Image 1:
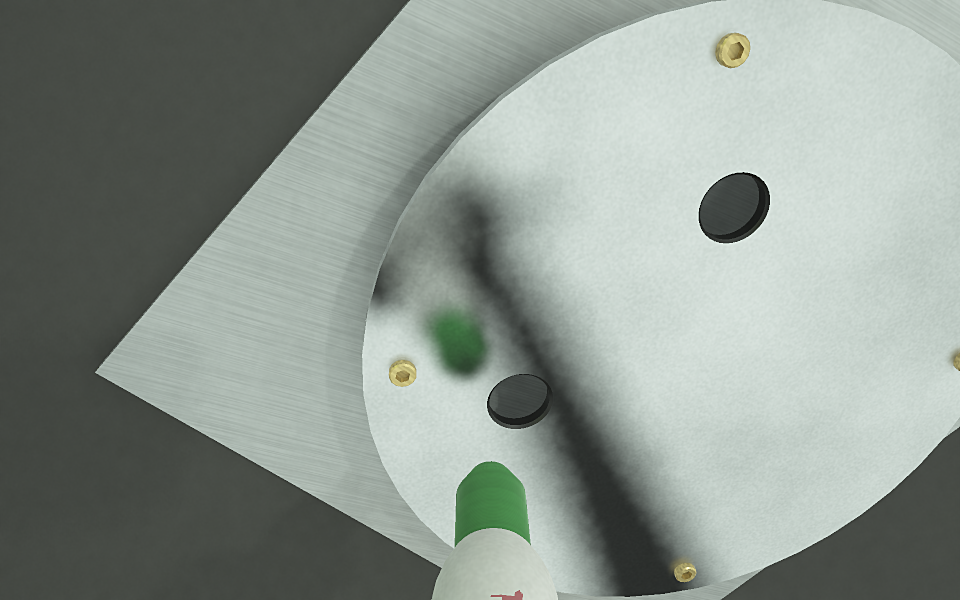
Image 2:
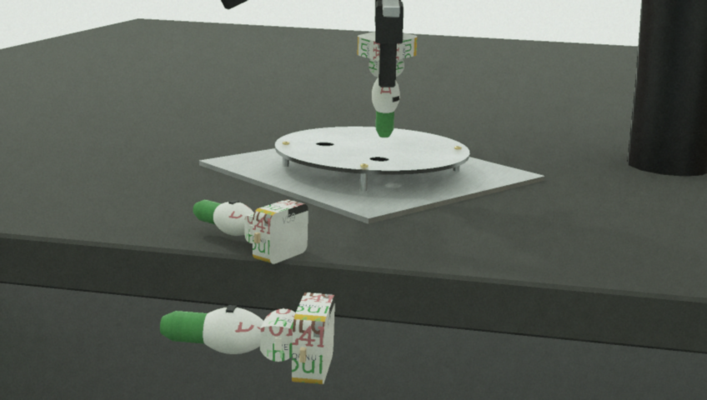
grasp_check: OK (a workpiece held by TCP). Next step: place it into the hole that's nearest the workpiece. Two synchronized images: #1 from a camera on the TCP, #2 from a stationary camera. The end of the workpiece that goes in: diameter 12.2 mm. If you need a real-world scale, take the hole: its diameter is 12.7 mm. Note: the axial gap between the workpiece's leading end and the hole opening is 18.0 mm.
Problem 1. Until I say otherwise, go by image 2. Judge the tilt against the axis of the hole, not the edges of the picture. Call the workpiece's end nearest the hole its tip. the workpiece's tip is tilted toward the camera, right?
no
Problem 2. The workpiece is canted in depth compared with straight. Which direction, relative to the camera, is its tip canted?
Away from the camera
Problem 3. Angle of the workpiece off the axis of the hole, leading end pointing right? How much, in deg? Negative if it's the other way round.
+1
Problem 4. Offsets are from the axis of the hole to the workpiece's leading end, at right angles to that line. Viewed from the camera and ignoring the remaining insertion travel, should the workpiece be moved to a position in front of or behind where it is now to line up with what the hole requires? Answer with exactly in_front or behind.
behind
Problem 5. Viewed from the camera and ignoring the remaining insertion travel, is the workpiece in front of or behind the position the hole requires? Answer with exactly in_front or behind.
in_front
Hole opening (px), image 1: (520, 402)
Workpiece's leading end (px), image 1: (490, 477)
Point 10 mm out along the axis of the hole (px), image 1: (529, 433)
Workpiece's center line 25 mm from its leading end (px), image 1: (494, 593)
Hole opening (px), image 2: (379, 159)
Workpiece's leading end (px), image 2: (384, 136)
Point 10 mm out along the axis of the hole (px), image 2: (379, 144)
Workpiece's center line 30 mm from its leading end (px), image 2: (385, 92)
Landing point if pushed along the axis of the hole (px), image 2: (383, 162)
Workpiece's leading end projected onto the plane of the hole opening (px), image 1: (477, 416)
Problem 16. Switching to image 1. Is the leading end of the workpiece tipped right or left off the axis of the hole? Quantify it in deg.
Right, 7 degrees
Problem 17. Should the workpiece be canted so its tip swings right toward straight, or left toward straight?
Left
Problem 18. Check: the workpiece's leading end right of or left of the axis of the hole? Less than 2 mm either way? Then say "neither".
Left
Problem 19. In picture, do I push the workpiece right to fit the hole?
Yes
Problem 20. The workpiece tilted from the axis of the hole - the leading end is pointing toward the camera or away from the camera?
Away
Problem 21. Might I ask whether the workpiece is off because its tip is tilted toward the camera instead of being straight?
No
